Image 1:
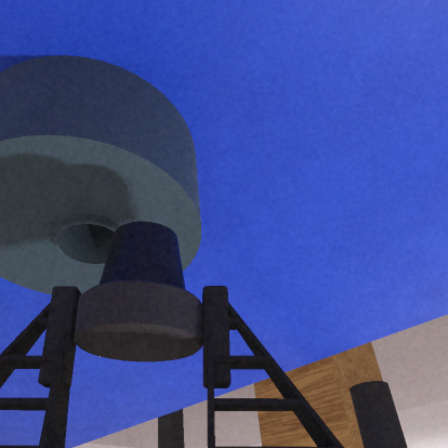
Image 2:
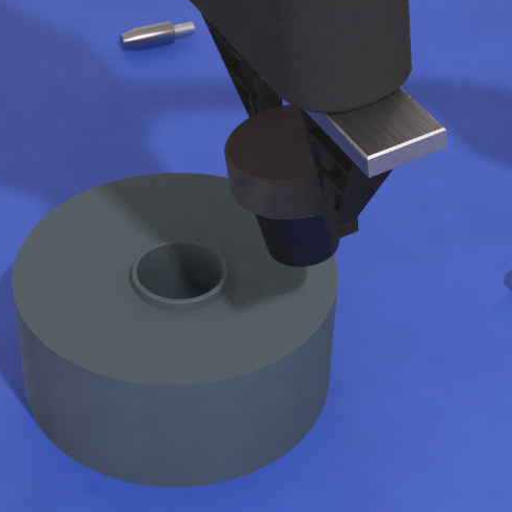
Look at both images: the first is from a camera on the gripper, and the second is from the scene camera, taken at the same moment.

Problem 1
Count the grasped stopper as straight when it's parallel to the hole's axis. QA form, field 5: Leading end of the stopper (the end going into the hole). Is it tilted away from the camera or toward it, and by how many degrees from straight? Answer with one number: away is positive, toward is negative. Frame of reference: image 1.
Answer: -8°
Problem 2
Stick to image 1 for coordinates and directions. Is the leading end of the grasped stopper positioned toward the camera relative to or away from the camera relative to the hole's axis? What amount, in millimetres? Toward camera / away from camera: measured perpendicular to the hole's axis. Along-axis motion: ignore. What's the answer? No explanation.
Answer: Toward, 33.7 mm
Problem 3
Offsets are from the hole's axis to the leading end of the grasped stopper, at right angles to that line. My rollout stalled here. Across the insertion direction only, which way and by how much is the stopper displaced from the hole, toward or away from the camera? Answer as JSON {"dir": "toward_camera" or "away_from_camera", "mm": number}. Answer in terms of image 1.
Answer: {"dir": "toward_camera", "mm": 33.7}
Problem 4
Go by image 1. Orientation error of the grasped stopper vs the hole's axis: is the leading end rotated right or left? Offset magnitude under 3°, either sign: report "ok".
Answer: ok
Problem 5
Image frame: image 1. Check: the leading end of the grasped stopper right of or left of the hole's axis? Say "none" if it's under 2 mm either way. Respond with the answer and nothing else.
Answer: Right
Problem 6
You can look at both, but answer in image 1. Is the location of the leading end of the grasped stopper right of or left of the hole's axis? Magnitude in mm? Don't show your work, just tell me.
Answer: Right, 19.5 mm
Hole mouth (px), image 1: [91, 245]
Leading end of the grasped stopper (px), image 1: [145, 239]
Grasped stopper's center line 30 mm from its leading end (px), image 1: [140, 325]
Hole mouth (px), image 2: [179, 270]
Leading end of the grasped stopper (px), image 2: [303, 243]
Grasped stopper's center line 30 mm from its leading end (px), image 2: [293, 160]
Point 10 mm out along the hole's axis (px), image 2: [179, 245]
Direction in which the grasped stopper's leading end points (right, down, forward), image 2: [0.15, 0.73, 0.67]
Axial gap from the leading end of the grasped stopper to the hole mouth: 21.2 mm
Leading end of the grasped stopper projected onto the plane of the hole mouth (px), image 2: [299, 297]
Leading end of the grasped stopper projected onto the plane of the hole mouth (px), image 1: [146, 192]
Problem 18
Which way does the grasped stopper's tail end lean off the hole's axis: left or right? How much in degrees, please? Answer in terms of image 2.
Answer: Left, 8°
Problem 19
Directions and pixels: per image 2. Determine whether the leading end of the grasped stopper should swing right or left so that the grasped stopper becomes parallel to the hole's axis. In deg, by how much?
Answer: Left, 8°
